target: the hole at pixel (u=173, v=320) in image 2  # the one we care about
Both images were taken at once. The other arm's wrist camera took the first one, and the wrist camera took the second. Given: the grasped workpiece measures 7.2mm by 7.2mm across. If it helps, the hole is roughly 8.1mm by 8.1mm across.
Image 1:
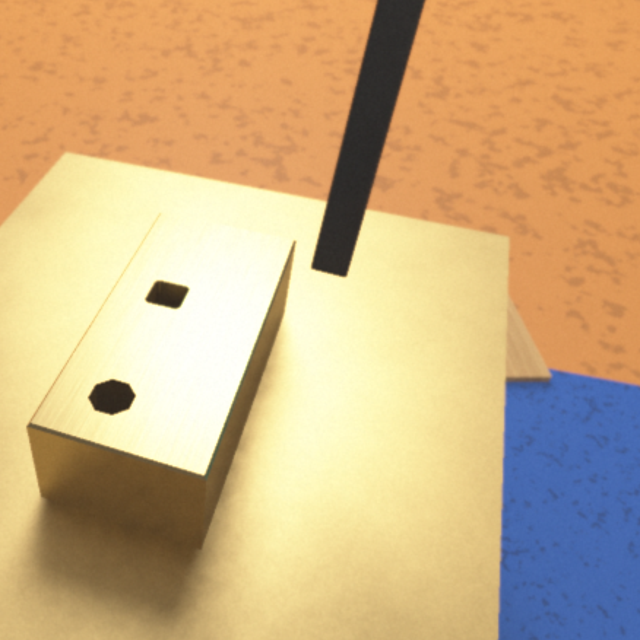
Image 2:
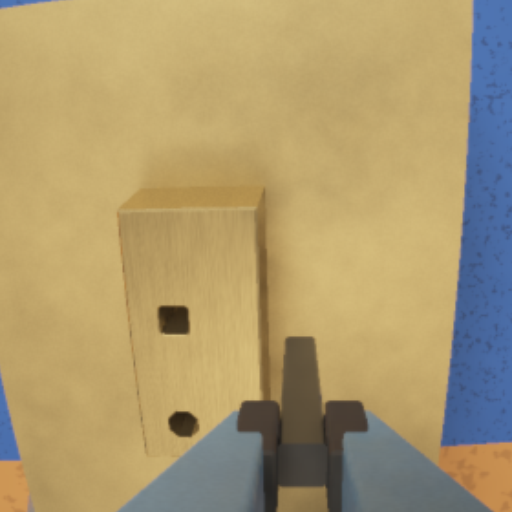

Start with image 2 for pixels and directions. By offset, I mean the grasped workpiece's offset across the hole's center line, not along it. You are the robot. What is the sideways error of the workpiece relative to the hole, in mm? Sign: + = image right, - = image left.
+32.3 mm
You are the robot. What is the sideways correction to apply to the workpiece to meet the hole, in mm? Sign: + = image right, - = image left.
-32.3 mm
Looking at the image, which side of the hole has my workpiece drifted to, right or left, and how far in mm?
Right, 32.3 mm
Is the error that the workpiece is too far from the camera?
No
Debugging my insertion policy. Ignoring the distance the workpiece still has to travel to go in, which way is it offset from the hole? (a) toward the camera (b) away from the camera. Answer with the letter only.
a
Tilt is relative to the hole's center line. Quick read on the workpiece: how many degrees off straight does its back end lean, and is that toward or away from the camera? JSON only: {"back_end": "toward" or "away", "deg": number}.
{"back_end": "toward", "deg": 11}
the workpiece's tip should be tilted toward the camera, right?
yes
